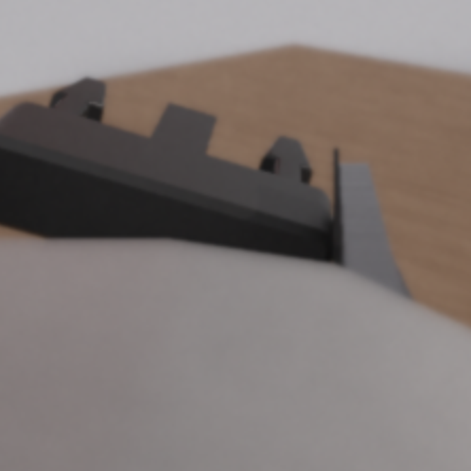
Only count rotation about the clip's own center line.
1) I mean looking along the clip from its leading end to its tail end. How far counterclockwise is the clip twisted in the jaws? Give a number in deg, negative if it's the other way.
+18
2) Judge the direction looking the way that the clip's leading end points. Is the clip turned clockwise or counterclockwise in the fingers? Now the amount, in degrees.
18° clockwise
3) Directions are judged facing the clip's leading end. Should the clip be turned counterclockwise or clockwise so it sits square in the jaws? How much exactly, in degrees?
18° clockwise
